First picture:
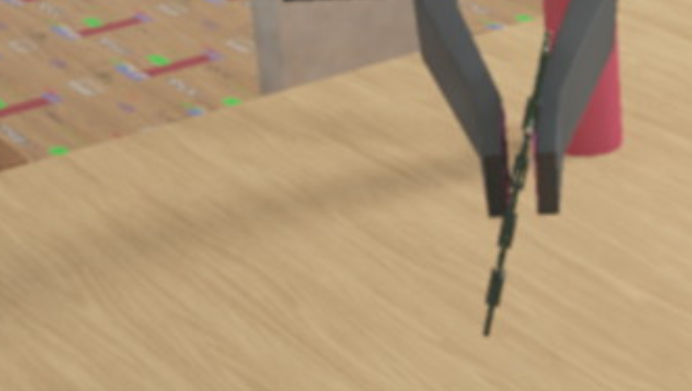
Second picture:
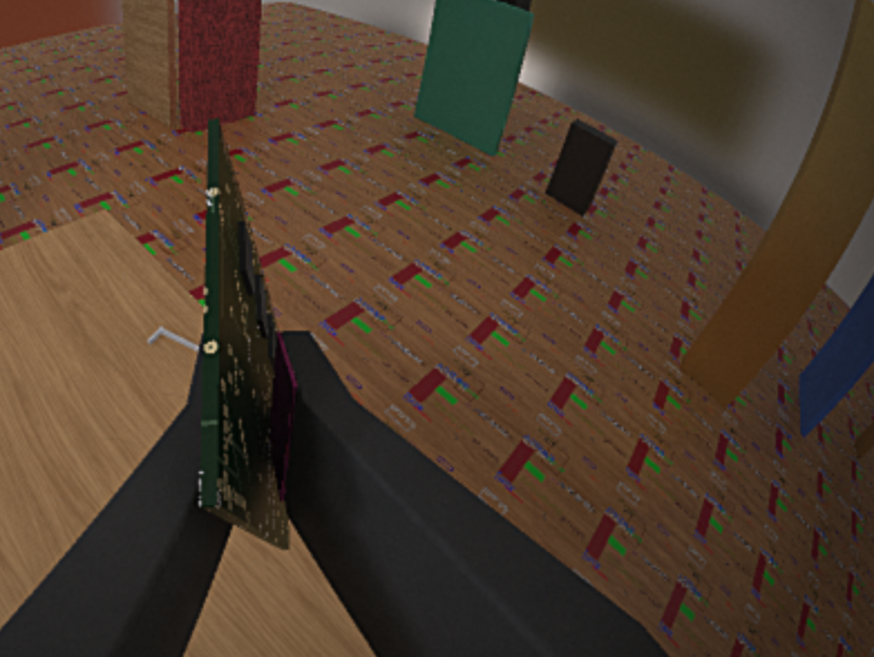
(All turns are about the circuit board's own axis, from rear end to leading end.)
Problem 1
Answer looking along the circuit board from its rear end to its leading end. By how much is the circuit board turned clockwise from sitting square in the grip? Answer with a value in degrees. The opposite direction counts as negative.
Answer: -14.8

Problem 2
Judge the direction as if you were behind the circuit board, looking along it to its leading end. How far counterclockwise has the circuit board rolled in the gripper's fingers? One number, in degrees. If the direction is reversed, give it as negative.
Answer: 14.8

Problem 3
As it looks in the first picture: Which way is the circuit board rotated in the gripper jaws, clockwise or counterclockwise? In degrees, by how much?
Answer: Clockwise, 14.8°
